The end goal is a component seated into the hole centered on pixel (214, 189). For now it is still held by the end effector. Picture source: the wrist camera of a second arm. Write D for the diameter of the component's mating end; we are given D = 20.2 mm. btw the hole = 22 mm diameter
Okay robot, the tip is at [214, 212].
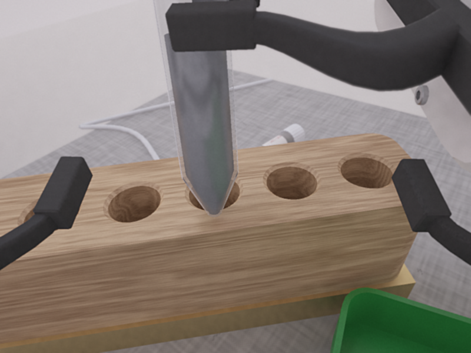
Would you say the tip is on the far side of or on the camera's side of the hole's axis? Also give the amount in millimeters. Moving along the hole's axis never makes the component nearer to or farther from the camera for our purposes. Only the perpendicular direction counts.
camera's side, 16.2 mm

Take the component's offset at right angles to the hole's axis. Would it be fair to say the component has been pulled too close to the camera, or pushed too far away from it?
pulled

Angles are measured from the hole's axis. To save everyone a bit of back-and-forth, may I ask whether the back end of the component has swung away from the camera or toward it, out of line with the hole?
Away

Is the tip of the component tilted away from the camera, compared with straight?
No

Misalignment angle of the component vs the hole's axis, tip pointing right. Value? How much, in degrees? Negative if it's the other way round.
-2
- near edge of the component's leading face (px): [215, 217]
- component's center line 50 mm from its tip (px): [200, 81]
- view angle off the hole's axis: 48°
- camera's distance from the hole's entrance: 13.9 cm
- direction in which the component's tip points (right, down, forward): [0.05, 0.85, 0.52]
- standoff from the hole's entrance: 2.7 mm
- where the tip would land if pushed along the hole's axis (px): [215, 217]
